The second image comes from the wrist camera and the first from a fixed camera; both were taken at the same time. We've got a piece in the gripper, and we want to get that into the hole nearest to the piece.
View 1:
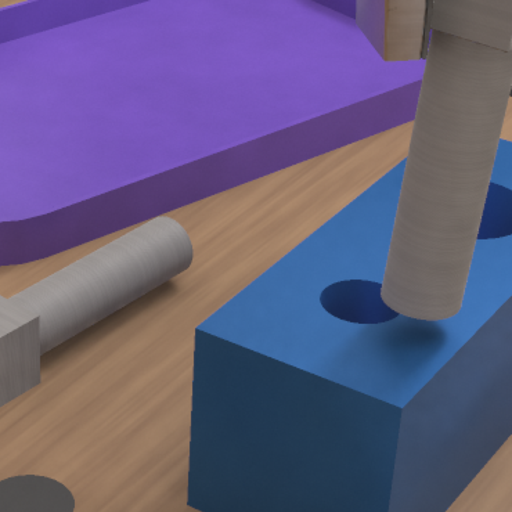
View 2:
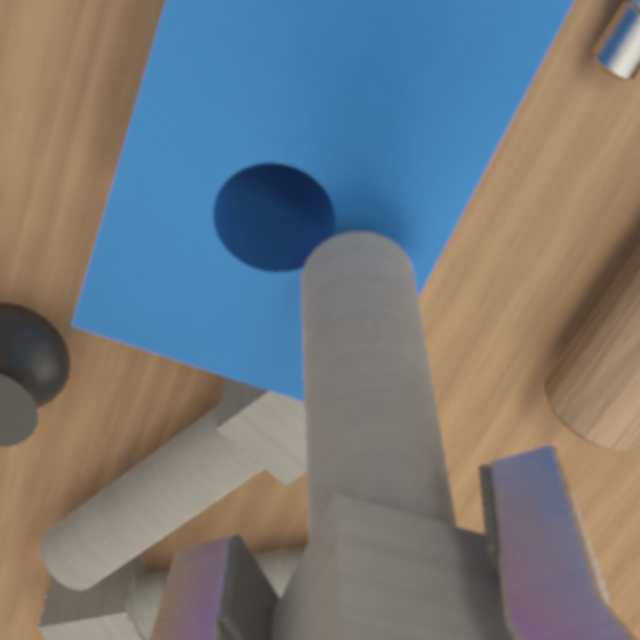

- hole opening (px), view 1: x=361, y=301
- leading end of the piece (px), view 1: x=420, y=298
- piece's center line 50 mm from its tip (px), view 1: x=460, y=109
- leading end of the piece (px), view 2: x=358, y=283
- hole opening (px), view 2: x=274, y=219
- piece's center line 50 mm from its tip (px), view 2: x=377, y=473
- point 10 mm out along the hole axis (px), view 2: x=270, y=250
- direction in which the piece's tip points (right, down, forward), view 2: [-0.07, -0.66, 0.75]
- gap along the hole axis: 7.6 mm
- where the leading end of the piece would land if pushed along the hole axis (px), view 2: x=358, y=259
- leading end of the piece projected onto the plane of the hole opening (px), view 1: x=417, y=324

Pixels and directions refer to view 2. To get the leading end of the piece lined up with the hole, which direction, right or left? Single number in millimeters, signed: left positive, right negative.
14.8

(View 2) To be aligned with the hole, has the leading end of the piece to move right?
no

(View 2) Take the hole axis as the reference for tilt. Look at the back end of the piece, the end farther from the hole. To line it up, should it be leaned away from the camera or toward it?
Away

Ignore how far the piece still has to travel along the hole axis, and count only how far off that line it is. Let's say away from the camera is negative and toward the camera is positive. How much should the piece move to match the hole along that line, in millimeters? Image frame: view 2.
+6.3 mm

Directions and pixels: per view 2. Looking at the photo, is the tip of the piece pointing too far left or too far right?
It's pointing too far left.

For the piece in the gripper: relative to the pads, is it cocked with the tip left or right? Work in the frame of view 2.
left

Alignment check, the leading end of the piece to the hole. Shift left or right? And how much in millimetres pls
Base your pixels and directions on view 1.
left, 14.1 mm

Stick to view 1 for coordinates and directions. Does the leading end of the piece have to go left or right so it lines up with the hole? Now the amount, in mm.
left, 14.1 mm
